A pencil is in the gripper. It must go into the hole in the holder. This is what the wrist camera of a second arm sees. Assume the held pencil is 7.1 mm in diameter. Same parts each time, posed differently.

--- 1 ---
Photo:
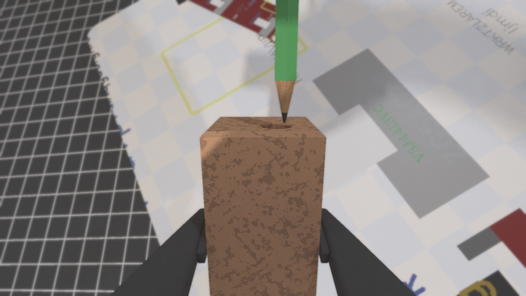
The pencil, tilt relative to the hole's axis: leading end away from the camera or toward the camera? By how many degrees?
0°

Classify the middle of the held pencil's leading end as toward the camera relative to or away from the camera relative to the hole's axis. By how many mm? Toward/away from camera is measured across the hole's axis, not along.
toward, 5.7 mm
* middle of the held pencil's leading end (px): x=284, y=122
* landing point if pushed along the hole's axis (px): x=284, y=129

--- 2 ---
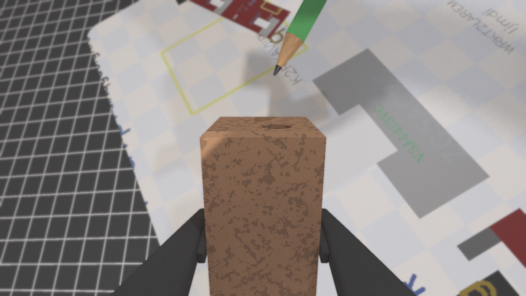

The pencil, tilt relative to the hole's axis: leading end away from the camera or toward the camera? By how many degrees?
toward, 11°

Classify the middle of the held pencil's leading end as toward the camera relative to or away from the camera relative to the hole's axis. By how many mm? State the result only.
toward, 2.1 mm
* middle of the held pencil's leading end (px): x=274, y=75
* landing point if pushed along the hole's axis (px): x=273, y=126

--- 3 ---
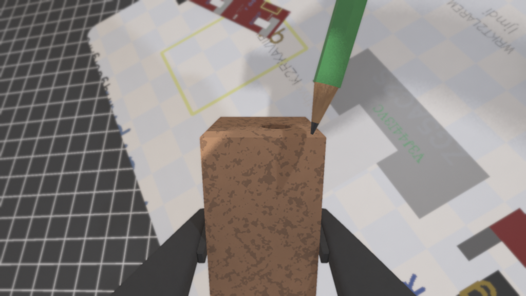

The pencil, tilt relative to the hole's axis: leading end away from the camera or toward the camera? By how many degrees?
toward, 3°

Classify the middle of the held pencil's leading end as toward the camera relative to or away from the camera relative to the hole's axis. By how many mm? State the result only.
toward, 20.3 mm
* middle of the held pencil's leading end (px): x=311, y=134
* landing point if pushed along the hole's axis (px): x=311, y=141

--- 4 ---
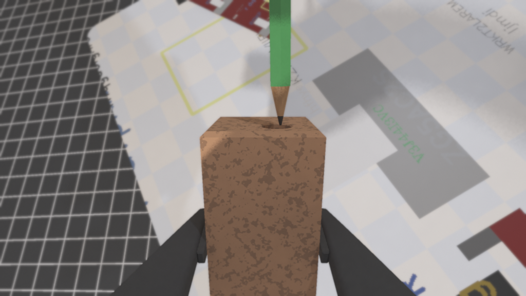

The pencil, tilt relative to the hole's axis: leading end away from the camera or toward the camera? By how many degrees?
away, 1°

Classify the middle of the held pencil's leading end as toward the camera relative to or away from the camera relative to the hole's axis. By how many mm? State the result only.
toward, 1.3 mm
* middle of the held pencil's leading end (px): x=280, y=125
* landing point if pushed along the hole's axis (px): x=280, y=126

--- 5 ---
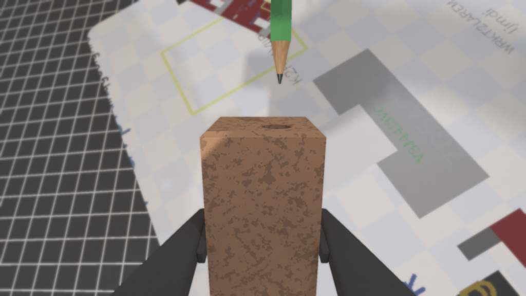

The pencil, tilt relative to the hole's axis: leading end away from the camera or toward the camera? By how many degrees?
0°

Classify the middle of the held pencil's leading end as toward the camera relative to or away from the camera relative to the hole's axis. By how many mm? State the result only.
away, 0.1 mm
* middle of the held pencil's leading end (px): x=279, y=83
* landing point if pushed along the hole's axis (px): x=279, y=125

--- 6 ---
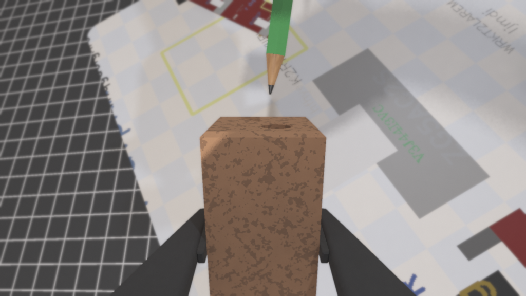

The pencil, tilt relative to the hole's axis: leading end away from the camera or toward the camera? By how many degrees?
toward, 3°

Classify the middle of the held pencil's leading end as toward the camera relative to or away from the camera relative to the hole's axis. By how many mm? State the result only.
away, 3.0 mm
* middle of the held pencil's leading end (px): x=269, y=94
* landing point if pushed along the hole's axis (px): x=269, y=124

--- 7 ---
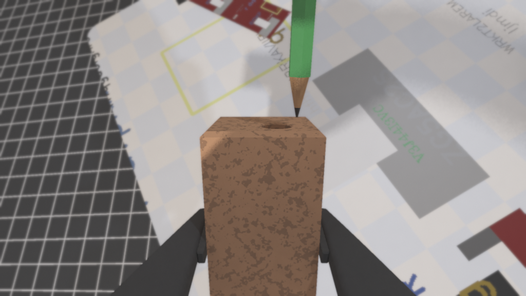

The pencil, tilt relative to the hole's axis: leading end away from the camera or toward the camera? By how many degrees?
away, 7°

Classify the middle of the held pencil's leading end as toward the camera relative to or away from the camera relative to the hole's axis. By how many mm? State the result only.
toward, 2.7 mm
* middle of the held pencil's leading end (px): x=296, y=116
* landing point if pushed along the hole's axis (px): x=296, y=127

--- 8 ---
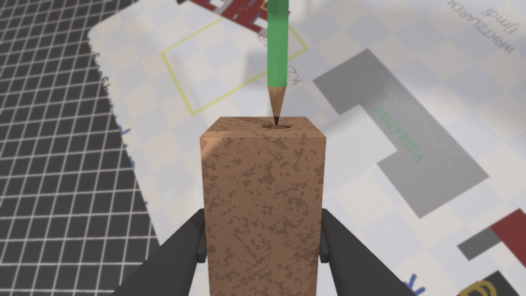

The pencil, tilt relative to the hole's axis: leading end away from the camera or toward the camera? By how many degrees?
0°

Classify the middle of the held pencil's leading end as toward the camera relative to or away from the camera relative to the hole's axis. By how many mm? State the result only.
0.0 mm
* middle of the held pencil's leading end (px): x=276, y=125
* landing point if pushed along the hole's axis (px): x=276, y=125
